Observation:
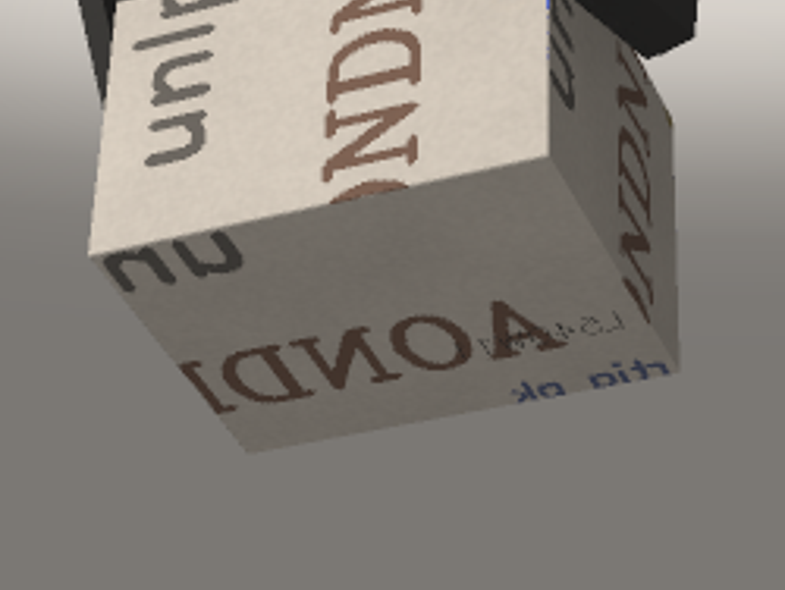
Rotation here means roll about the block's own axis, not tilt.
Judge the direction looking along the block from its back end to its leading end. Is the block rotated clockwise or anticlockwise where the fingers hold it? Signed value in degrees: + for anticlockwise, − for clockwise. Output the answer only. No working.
16

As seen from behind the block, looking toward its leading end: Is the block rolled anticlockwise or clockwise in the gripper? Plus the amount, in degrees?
16 deg anticlockwise

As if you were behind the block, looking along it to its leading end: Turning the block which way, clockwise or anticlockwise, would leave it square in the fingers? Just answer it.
clockwise

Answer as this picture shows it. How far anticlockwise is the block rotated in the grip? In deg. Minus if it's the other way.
-16
